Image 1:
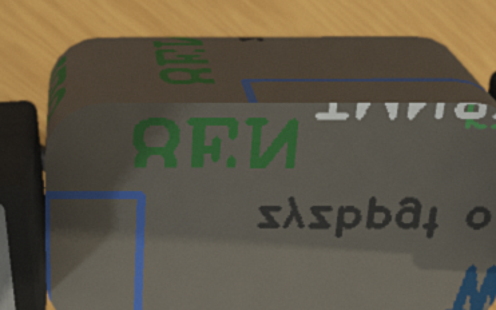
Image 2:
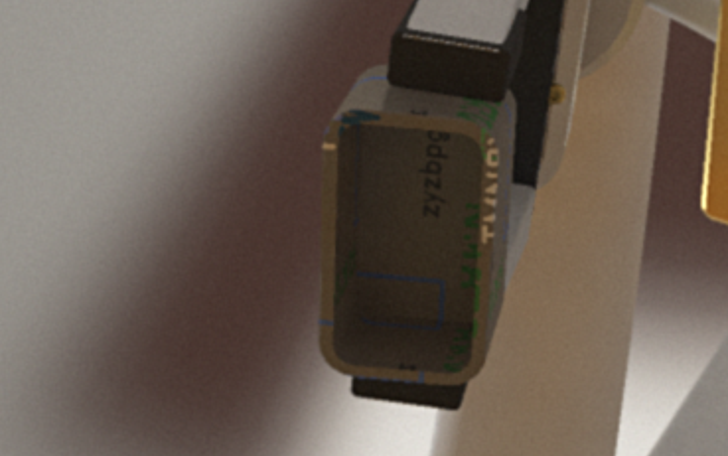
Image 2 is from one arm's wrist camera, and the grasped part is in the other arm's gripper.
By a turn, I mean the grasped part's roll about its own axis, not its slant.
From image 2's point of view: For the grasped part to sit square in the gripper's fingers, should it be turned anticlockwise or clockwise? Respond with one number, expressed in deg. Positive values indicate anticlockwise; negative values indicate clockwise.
-4
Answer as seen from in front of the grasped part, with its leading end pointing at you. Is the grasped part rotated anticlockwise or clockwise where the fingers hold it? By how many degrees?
anticlockwise, 4 degrees
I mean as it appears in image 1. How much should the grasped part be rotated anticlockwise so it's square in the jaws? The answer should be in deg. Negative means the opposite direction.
4
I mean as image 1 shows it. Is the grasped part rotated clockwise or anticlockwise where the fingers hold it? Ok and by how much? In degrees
clockwise, 4 degrees
